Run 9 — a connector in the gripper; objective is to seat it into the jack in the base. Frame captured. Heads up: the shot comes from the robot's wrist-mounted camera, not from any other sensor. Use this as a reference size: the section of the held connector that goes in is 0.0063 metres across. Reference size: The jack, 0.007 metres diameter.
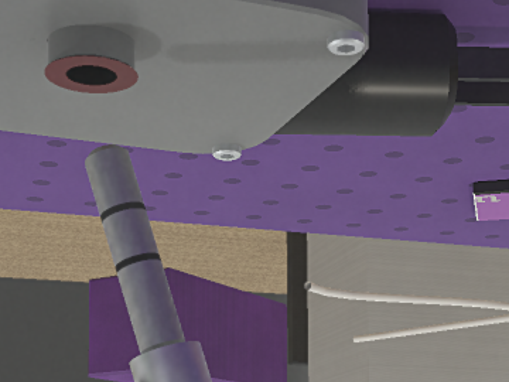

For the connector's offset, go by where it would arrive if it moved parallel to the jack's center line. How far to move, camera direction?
3 mm toward the camera.
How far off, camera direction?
3 mm too far from the camera.
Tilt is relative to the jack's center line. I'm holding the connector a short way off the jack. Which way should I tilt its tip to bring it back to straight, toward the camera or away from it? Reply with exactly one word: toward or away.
toward
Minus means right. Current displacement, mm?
-2 mm
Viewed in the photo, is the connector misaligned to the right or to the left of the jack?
Right
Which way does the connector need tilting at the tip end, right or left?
Right
